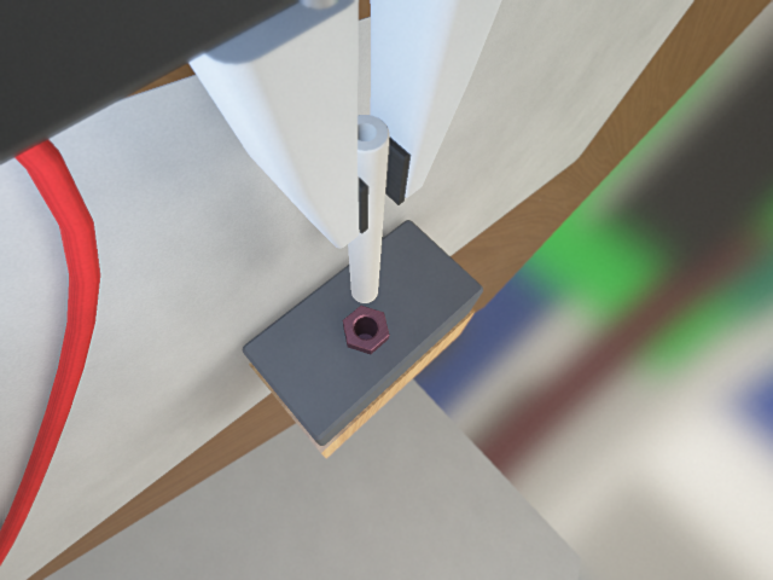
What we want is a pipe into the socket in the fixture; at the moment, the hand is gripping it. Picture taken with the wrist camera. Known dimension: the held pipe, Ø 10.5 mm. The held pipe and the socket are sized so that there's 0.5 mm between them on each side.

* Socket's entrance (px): (366, 327)
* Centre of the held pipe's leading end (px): (364, 290)
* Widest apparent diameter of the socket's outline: 24 px
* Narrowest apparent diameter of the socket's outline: 22 px
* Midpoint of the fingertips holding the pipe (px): (364, 199)
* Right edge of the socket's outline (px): (377, 327)
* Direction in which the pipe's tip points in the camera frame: [-0.03, 0.39, 0.92]
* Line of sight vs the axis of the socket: 19.3°
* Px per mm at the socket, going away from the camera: 2.0
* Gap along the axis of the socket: 4.15 cm
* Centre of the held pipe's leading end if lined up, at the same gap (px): (368, 292)
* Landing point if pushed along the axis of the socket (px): (362, 326)
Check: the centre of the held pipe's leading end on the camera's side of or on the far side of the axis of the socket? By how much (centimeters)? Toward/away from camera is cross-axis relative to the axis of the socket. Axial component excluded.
Far side, 0.05 cm
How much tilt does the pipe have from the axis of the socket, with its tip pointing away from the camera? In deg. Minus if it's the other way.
1.1
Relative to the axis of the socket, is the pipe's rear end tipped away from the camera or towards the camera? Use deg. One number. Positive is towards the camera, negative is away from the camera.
1.1
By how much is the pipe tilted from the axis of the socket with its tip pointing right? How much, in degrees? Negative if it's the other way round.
1.0
